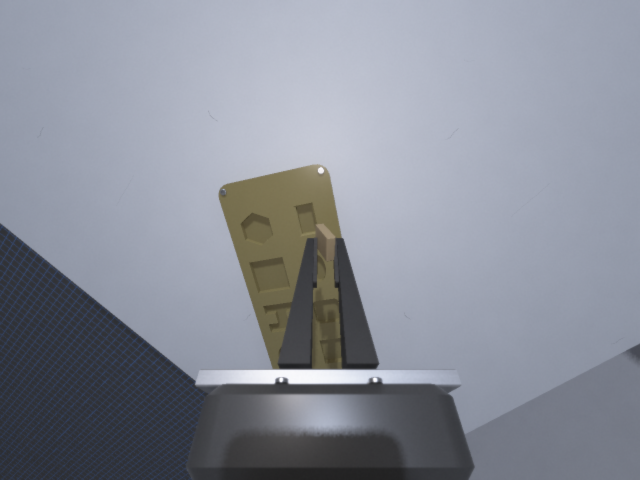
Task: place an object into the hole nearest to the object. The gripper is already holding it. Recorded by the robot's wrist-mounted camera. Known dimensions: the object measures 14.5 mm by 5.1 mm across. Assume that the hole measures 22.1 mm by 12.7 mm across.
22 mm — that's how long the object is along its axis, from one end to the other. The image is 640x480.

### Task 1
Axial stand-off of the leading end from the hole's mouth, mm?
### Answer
Can't tell exactly from nearly end-on: about 33 to 53 mm. A side view would help.
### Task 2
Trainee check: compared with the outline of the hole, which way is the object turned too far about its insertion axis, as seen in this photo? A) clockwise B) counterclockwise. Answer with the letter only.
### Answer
A
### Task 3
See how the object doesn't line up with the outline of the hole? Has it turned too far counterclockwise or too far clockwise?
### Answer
clockwise
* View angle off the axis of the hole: 14 degrees
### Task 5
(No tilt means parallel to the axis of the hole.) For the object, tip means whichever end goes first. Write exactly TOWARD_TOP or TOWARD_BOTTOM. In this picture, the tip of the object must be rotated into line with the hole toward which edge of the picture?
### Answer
TOWARD_BOTTOM
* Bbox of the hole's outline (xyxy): [295, 204, 317, 234]
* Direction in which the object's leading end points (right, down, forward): [-0.30, -0.40, 0.87]
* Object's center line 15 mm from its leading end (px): (326, 244)
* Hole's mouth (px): (306, 219)
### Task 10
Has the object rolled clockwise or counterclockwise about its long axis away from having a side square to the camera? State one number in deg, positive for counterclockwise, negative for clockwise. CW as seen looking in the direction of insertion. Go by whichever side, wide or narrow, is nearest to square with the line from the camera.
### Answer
-35
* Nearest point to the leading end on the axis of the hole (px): (297, 232)
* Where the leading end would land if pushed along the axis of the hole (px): (323, 221)
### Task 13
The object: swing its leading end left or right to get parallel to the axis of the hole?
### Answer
Right
